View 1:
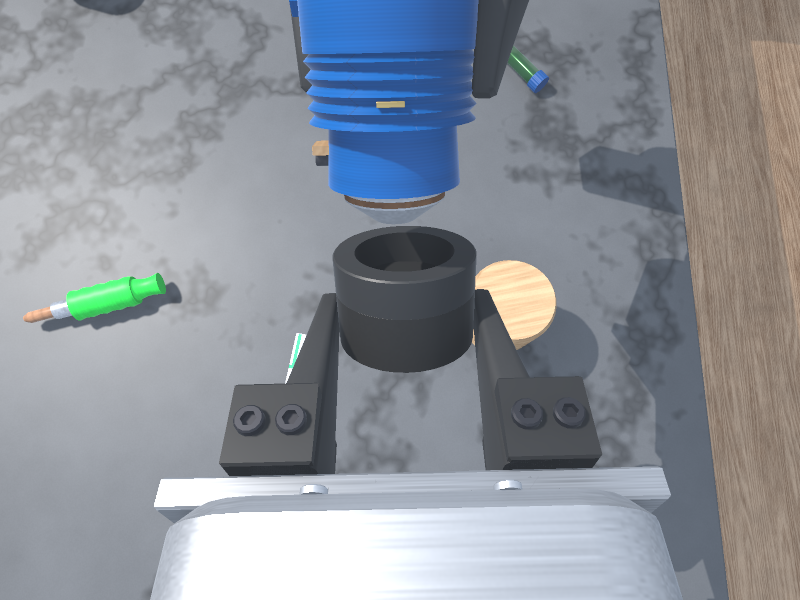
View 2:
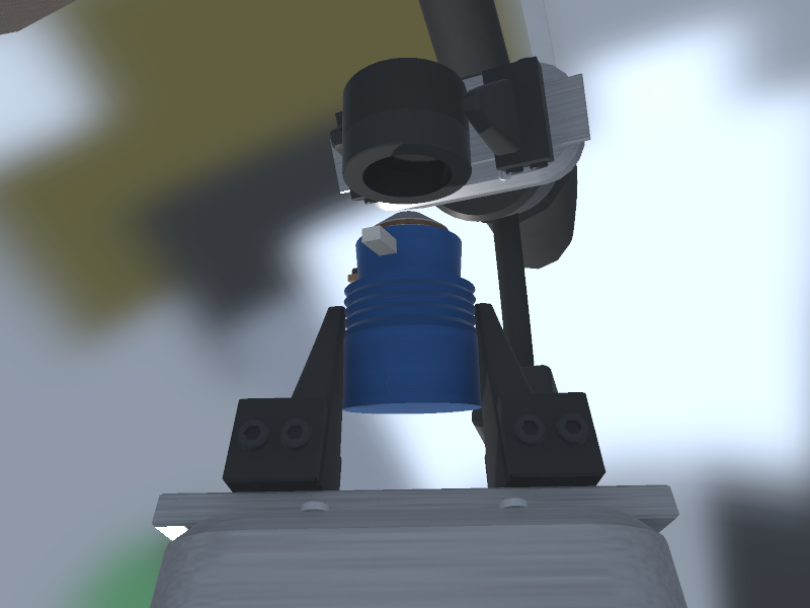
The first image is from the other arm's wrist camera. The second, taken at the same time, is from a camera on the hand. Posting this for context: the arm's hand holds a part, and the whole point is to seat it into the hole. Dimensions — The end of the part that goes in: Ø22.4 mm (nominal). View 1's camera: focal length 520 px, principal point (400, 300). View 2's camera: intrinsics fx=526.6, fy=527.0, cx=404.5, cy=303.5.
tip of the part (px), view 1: (395, 217)
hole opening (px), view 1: (404, 250)
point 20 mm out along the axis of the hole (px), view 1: (402, 168)
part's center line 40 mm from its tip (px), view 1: (389, 19)
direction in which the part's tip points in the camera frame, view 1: [0.03, 0.89, 0.45]
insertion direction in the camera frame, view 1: [0.03, 0.88, 0.48]
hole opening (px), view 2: (407, 177)
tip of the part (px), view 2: (408, 218)
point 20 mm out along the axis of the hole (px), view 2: (409, 246)
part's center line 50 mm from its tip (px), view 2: (411, 400)
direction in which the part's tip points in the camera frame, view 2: [-0.02, -0.96, 0.27]
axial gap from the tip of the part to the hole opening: 9.9 mm
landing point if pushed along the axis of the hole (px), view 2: (407, 185)
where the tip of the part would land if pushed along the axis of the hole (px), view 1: (396, 257)
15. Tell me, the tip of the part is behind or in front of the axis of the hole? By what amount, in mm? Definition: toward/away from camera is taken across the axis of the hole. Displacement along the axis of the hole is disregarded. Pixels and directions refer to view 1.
in front, 4.4 mm
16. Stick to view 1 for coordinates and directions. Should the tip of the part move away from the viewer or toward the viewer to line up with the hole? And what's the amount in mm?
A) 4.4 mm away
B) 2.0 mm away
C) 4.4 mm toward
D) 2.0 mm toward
A
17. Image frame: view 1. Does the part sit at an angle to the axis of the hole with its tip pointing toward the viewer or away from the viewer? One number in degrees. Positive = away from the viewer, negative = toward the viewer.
-2
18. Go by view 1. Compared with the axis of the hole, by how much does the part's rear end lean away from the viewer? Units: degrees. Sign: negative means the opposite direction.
2
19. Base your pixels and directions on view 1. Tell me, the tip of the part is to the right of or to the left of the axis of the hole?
left
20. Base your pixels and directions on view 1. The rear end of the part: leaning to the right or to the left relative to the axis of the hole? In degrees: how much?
0 deg
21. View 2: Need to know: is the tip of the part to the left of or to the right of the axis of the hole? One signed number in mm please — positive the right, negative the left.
-0.1
